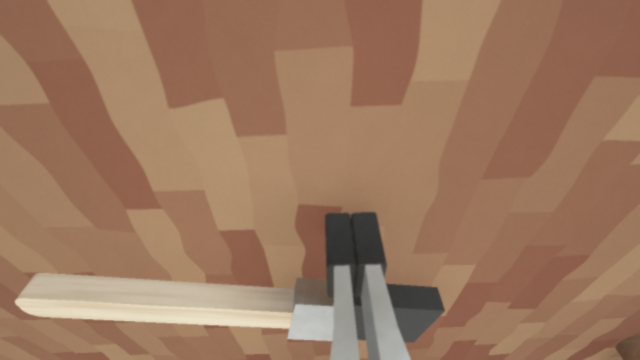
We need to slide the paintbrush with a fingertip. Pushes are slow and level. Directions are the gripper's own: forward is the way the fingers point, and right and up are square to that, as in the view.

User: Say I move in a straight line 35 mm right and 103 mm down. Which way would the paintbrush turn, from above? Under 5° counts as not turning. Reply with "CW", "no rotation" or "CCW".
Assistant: CW
